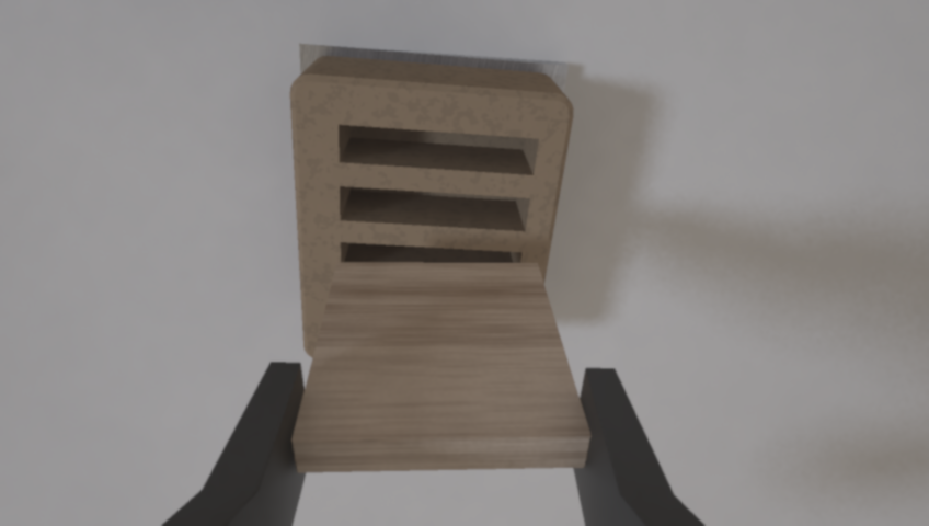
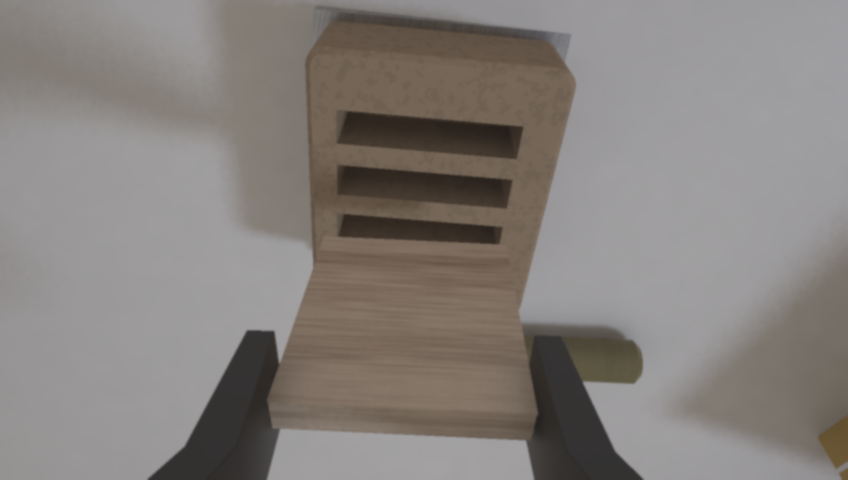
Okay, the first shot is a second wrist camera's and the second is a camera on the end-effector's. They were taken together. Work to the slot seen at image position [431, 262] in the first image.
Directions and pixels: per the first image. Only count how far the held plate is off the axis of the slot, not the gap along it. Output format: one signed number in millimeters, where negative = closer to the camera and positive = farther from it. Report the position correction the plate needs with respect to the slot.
6.8

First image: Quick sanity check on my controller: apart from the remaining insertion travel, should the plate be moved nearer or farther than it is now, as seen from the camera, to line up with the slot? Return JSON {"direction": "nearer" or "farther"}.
{"direction": "farther"}

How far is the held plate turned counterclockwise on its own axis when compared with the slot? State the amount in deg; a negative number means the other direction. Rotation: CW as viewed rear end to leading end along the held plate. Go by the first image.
+3

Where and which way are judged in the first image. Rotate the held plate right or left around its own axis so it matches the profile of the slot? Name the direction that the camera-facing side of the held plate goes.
Right

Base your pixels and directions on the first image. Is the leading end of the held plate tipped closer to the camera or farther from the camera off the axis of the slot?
Closer

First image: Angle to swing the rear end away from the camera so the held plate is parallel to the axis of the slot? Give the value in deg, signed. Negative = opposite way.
-2
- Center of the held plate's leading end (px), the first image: (438, 275)
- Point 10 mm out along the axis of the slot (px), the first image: (431, 284)
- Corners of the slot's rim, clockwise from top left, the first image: (340, 242), (522, 252), (517, 282), (340, 273)
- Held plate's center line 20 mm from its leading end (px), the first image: (439, 335)
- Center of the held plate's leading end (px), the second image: (414, 252)
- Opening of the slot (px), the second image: (423, 187)
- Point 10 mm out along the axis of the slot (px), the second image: (423, 208)
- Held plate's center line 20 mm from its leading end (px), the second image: (410, 308)
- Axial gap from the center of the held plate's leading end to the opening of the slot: 17.9 mm
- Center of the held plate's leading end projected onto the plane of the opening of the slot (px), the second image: (417, 210)
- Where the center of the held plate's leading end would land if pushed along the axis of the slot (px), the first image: (437, 237)

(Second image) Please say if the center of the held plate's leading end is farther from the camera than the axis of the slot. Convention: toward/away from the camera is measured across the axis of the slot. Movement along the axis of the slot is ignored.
Yes

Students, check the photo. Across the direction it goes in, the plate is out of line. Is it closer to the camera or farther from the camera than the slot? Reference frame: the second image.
Farther
